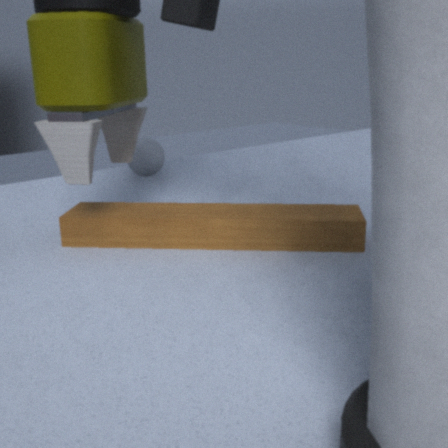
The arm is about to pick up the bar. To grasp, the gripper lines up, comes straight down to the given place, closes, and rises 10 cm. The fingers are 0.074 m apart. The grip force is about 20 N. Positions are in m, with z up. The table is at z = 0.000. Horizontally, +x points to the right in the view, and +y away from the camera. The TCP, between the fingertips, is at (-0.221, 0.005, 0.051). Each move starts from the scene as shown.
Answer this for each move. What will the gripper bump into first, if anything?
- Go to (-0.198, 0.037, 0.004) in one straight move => The bar
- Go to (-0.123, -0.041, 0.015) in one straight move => The bar
